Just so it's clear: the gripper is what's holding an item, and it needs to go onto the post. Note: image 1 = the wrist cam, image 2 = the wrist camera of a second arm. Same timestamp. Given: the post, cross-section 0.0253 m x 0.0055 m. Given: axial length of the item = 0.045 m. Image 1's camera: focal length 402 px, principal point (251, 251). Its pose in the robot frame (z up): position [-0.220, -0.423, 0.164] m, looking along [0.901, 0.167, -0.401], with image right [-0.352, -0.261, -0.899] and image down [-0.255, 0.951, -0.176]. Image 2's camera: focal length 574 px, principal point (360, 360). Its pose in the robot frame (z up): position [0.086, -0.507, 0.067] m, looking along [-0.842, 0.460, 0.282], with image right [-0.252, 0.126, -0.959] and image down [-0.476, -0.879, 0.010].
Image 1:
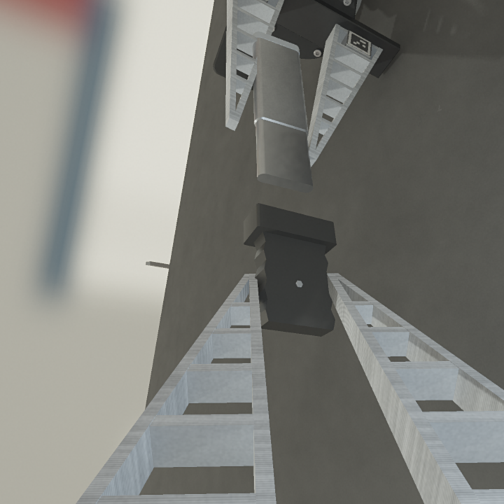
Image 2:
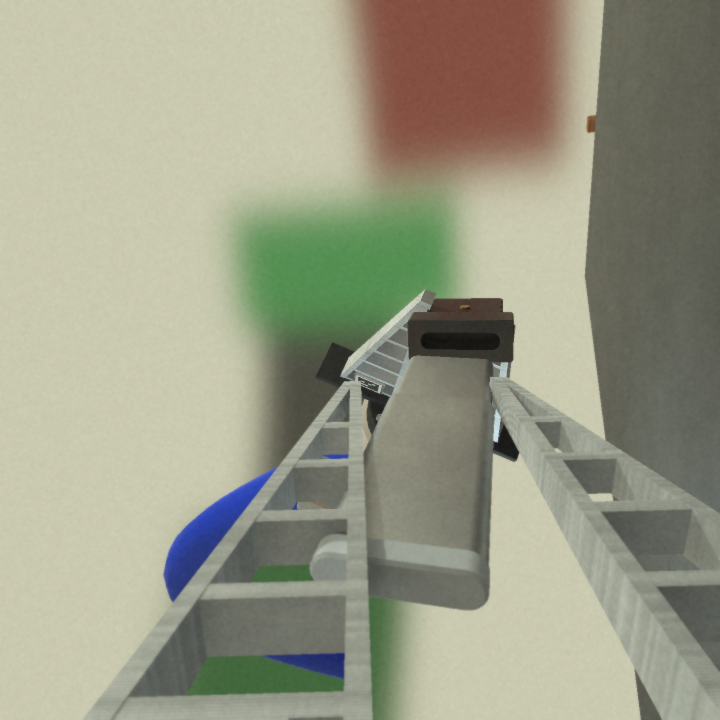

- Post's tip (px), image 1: (285, 183)
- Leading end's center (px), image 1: (288, 221)
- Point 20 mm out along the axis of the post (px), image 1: (288, 223)
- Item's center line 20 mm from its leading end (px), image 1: (291, 265)
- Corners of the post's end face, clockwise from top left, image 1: (260, 172), (315, 186), (308, 193), (255, 180)
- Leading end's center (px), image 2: (459, 341)
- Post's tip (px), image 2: (450, 365)
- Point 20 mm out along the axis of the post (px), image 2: (455, 345)
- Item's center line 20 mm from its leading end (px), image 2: (463, 324)
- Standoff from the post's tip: 17.5 mm
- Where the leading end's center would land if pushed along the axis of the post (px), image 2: (455, 358)
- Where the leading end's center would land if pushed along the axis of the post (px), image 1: (286, 187)

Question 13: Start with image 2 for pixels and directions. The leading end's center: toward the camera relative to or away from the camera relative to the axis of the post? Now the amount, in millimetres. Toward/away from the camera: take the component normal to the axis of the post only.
Toward, 2.6 mm

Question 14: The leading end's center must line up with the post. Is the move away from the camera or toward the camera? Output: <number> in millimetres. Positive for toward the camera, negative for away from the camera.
-2.6

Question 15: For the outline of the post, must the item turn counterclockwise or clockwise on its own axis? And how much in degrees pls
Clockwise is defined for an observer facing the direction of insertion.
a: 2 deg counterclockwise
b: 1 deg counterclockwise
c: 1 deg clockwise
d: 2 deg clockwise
a

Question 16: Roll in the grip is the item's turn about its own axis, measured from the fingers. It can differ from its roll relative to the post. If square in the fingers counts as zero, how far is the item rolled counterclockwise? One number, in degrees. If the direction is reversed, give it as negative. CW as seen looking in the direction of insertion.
-23
